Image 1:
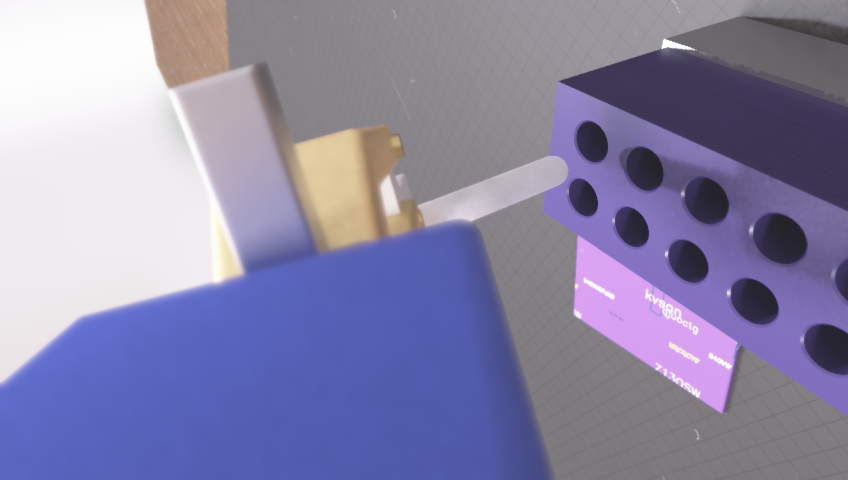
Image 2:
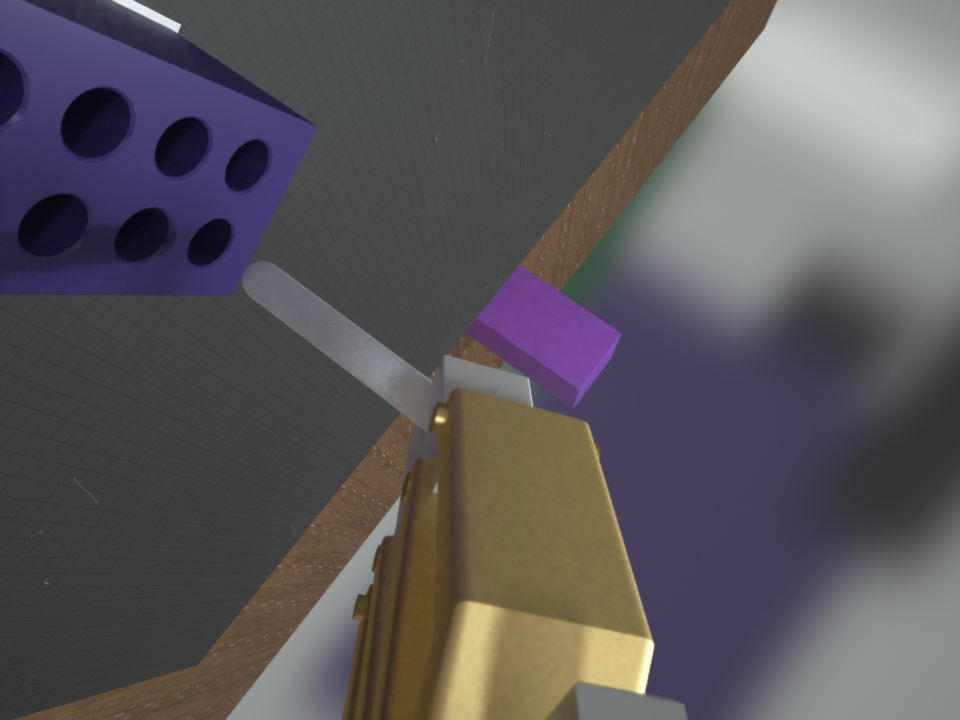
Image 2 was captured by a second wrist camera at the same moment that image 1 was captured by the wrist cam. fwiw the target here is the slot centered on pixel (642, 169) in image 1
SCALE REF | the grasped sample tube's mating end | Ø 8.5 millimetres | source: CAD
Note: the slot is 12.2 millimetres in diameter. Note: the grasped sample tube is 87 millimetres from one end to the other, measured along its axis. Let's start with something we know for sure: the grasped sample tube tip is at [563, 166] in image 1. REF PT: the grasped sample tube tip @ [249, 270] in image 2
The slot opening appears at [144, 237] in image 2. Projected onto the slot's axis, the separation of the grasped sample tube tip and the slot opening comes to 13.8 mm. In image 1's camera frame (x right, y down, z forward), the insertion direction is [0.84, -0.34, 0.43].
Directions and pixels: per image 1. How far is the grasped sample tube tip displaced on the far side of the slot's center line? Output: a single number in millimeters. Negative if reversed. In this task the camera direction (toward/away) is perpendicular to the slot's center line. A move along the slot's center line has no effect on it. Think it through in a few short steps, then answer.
Image 1: tip at [563, 166], slot at [642, 169]
Image 2: tip at [249, 270], slot at [144, 237]
Let g be the gap along the axis, d the offset away from image 1's camera, and s the offset downward in image 1
s ≈ -9.0 mm
In image 1 it looks 18.4 mm out along the axis: 0.7 g + 0.72 d + 0.03 s = 18.4
In image 2 it looks -7.8 mm across the axis (down is positive): -0.91 d - 0.41 s = -7.8
Solving: g = 13.7 mm, d = 12.6 mm
So: 12.6
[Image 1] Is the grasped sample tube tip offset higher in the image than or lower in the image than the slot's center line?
Higher
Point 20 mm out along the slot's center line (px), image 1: [589, 193]
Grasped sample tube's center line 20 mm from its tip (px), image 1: [507, 189]
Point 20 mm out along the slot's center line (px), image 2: [217, 293]
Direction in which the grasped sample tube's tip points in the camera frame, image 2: [-0.79, -0.57, 0.22]
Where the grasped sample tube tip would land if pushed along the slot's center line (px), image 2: [203, 236]
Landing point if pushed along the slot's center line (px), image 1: [599, 152]
